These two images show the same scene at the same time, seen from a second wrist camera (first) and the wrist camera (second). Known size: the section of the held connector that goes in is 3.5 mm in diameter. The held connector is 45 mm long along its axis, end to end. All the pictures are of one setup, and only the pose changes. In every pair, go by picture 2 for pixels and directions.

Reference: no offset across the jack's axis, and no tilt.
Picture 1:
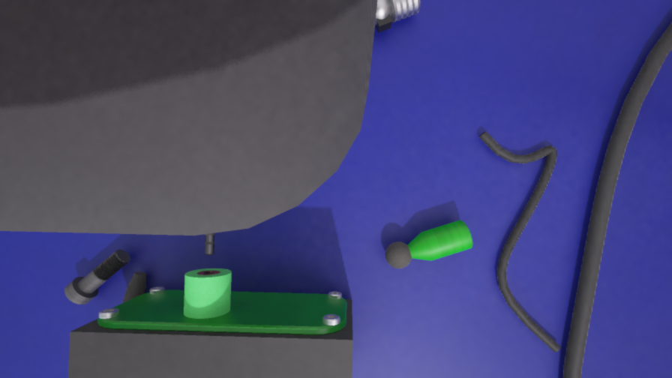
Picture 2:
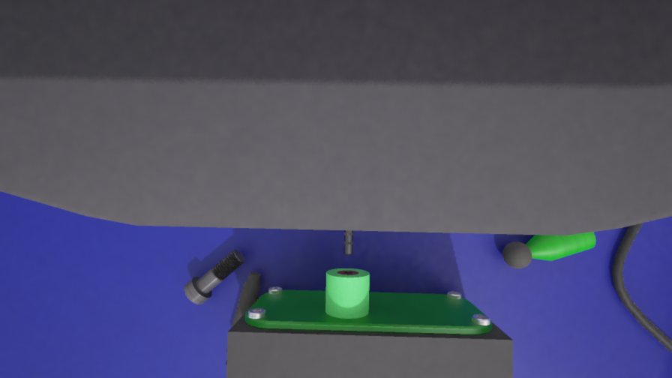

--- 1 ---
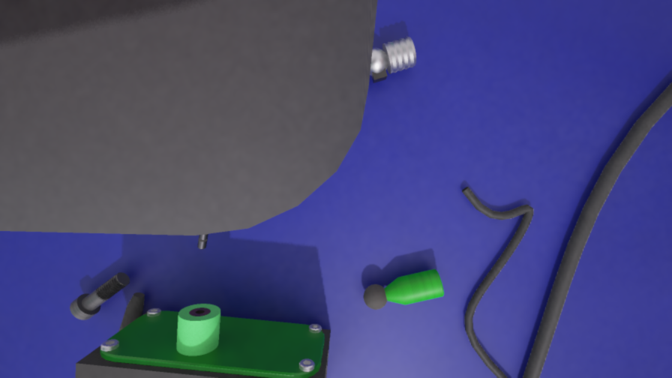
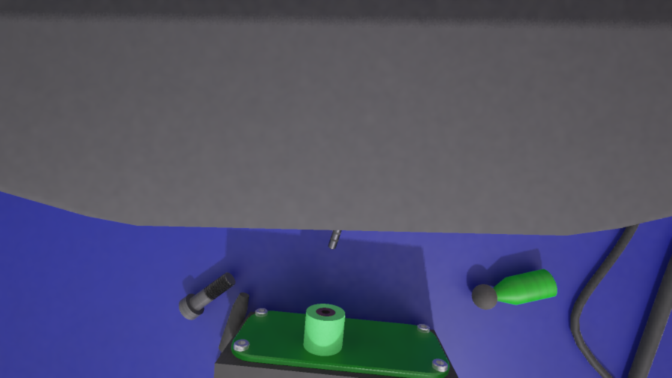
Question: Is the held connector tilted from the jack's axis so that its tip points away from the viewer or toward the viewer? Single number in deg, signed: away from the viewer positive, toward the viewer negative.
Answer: 19
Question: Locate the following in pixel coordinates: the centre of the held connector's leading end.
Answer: (331, 247)
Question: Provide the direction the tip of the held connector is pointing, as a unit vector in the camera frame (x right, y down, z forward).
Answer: [-0.29, 0.88, 0.38]
